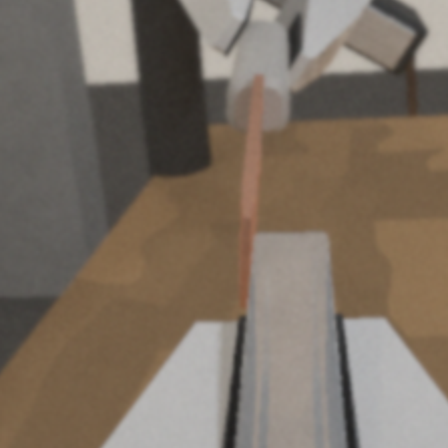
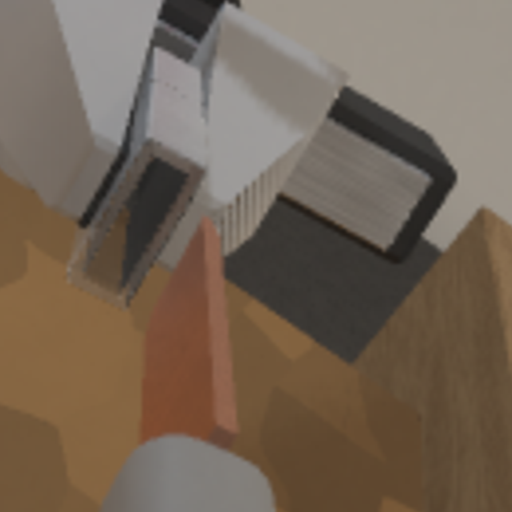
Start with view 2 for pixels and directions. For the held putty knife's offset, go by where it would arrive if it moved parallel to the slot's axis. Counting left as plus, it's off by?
-6.5 mm
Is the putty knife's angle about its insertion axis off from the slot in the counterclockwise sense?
Yes.
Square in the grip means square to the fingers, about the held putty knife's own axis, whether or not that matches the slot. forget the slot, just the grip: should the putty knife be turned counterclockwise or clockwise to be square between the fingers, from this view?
counterclockwise
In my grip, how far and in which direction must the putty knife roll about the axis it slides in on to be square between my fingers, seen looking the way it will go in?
27.3° counterclockwise
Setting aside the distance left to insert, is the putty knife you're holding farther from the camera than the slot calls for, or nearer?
Farther
